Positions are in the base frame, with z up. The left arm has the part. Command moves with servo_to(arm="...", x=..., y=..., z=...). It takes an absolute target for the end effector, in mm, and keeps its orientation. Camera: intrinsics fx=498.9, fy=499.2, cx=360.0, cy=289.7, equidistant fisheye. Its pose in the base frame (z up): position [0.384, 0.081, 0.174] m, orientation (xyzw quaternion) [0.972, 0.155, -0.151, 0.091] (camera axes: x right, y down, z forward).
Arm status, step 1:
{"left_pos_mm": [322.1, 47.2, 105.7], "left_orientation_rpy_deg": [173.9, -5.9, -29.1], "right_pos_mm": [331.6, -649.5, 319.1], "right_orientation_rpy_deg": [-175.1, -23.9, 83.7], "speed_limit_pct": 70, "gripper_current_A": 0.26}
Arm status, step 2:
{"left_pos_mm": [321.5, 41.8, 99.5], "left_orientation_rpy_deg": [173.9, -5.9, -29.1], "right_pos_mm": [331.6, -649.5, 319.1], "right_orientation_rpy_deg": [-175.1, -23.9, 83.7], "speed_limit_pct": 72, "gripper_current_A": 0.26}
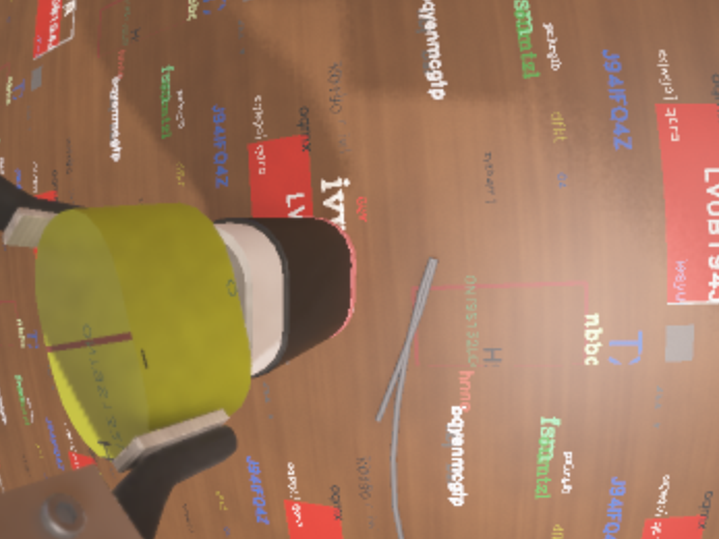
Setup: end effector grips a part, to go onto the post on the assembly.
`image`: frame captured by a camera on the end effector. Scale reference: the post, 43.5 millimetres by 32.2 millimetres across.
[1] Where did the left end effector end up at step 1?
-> [322.1, 47.2, 105.7]
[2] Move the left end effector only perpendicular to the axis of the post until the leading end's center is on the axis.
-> servo_to(arm="left", x=312.8, y=36.6, z=99.5)
